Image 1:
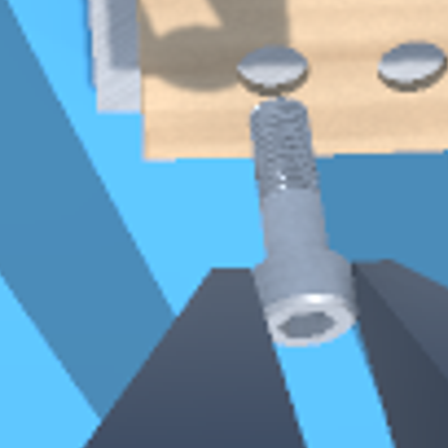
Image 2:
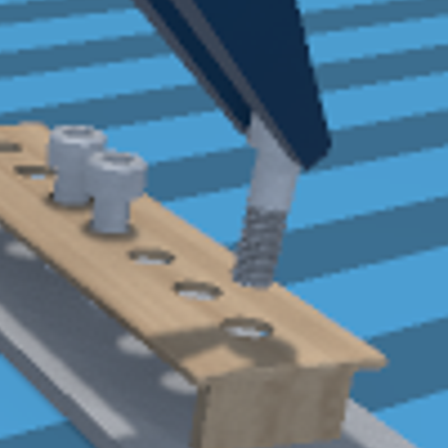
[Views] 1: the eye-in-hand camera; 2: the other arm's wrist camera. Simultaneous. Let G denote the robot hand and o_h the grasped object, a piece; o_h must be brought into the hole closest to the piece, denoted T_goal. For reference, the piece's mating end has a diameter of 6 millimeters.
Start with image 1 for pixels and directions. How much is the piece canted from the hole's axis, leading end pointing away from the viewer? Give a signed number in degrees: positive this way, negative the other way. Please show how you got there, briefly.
Leading end at (278, 114)
20 mm back along its center line: (302, 289)
If it were straight, that would be at (292, 277)
The difference has a component of 14.1 px away from the viewer
At about 6.45 px/mm, that's 14.1 / 6.45 = 2.2 mm
Its back end leans asin(2.2 / 20) = 6° that way, so its leading end points toward the viewer
Answer: -6

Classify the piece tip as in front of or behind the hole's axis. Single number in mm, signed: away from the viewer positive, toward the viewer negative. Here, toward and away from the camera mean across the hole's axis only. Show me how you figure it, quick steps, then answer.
Image 1: leading end at (278, 114), hole at (273, 71)
Image 2: leading end at (250, 282), hole at (247, 326)
Let g be the gap along the axis, d the offset away from image 1's camera, and s the offset to the right in image 1
s ≈ 0.1 mm
In image 1 it looks 4.2 mm out along the axis: 0.71 g + 0.7 d = 4.2
In image 2 it looks -0.6 mm across the axis (right is positive): 0.78 d - 0.63 s = -0.6
Solving: g = 6.6 mm, d = -0.7 mm
Answer: -0.7

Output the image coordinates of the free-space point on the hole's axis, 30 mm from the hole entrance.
(295, 313)

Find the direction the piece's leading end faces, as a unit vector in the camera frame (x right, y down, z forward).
[-0.08, -0.69, 0.72]

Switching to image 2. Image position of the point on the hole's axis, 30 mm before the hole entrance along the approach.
(283, 112)

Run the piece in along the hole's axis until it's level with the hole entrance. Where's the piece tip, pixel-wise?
(243, 327)

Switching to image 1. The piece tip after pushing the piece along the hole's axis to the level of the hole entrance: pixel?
(273, 67)
